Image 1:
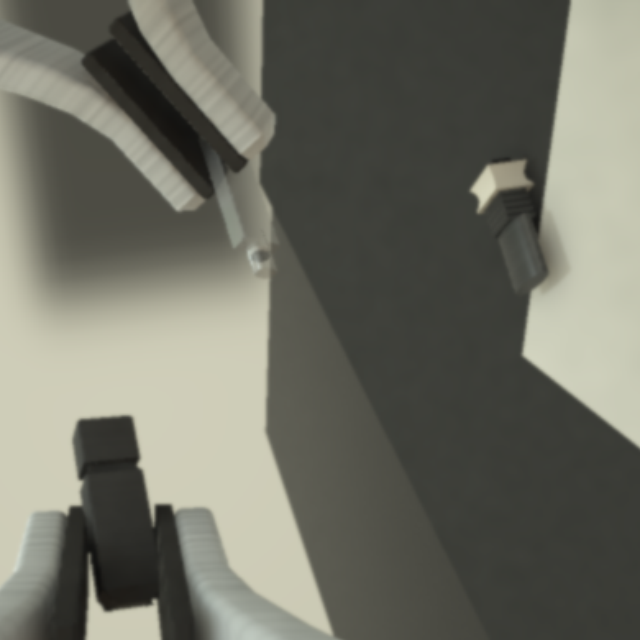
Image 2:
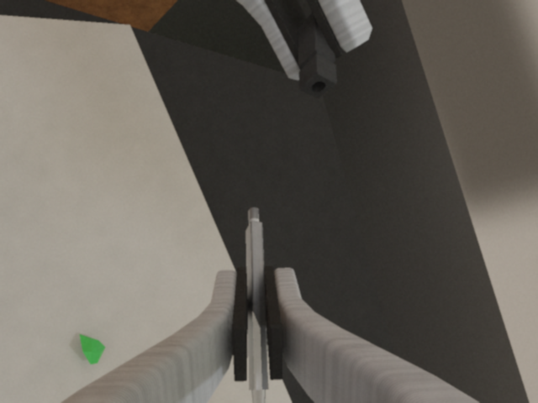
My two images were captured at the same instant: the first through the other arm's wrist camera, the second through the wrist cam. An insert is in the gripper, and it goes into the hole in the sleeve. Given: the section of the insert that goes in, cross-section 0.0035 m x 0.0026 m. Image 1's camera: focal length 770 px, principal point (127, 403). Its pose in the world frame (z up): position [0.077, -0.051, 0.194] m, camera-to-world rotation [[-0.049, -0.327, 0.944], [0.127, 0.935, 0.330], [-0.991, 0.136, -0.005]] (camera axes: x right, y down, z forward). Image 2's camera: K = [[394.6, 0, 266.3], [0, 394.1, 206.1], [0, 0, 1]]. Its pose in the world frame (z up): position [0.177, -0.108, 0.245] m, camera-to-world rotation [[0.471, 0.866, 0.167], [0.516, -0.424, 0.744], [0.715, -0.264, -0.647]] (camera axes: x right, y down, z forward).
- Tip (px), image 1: (265, 273)
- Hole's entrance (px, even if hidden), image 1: (101, 426)
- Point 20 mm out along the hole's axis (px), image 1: (80, 301)
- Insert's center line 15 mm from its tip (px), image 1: (241, 201)
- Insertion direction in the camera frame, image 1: [0.17, 0.89, -0.42]
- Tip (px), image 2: (253, 209)
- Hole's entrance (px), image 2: (318, 87)
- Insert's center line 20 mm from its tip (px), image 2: (255, 279)
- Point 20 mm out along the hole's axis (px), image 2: (321, 152)
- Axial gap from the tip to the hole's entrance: 23 mm
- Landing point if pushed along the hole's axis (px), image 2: (255, 142)
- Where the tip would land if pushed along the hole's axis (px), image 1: (305, 407)
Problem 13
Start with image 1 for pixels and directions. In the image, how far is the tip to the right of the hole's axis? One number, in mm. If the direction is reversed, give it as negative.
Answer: 28
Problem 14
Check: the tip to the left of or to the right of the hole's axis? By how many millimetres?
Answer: 28 mm right
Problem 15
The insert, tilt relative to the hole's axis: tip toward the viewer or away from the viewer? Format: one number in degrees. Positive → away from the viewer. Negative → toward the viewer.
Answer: -3.1
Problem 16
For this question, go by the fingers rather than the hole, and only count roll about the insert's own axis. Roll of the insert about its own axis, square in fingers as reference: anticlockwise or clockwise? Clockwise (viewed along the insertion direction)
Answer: Clockwise
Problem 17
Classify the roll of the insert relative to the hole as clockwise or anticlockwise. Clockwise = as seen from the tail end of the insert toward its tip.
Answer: Anticlockwise
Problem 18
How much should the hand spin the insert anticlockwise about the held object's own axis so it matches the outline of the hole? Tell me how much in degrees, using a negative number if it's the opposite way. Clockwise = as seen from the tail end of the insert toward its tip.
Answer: -18.8
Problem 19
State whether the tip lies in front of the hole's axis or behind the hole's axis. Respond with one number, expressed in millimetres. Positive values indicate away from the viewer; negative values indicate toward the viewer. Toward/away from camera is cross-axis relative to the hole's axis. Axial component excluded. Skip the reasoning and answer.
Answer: 10
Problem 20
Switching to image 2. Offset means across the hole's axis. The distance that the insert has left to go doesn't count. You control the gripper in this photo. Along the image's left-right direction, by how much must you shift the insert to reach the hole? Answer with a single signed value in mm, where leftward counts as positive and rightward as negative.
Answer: -18 mm
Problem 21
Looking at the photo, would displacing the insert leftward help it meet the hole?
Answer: No
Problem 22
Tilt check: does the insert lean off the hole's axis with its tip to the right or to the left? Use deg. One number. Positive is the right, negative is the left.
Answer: -3.0
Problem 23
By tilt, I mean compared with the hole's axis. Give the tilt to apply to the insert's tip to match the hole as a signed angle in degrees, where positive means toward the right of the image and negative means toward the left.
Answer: +3.0°
